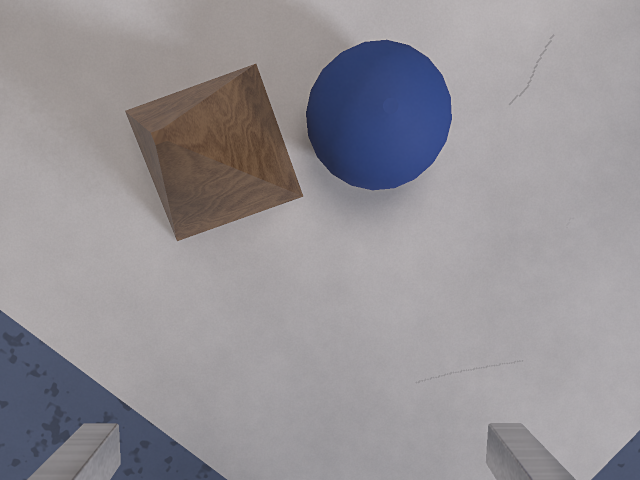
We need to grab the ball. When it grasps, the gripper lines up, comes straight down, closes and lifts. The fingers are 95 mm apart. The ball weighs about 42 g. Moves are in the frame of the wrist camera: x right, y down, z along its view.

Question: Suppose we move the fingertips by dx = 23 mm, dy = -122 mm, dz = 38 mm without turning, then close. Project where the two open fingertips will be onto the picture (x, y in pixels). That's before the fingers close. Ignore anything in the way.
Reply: (238, 37) and (511, 43)

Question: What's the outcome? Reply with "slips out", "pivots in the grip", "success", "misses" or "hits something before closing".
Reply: slips out
